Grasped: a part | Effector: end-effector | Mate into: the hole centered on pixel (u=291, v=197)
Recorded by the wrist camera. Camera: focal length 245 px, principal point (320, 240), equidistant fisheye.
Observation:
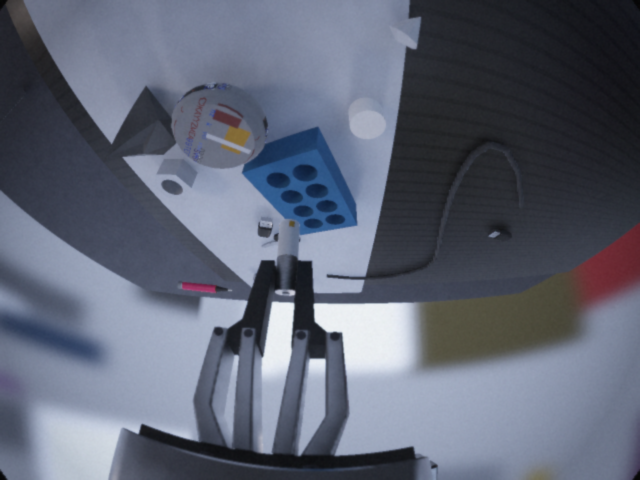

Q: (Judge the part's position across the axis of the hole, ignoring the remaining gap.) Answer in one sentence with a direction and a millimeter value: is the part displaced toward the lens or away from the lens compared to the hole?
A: It is displaced 7.4 mm away from the lens.
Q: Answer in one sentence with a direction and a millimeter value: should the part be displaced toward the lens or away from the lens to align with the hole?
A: It should be displaced 7.4 mm toward the lens.
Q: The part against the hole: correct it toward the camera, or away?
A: toward the camera
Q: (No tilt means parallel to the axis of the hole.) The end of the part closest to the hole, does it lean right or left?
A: It leans left.
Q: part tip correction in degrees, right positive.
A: 1.9
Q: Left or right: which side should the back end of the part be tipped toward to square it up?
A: Left
